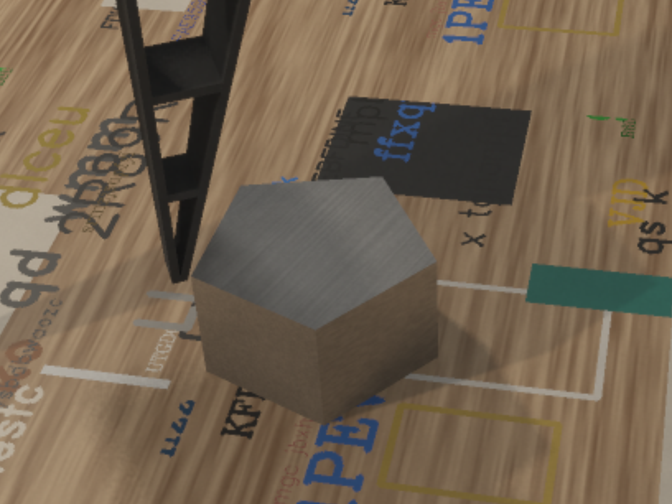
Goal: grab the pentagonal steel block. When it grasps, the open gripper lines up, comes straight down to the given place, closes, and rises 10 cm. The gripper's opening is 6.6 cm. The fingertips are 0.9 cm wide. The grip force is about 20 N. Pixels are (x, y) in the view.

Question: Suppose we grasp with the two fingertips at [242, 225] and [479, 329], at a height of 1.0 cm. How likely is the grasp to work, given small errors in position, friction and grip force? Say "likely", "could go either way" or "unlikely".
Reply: could go either way
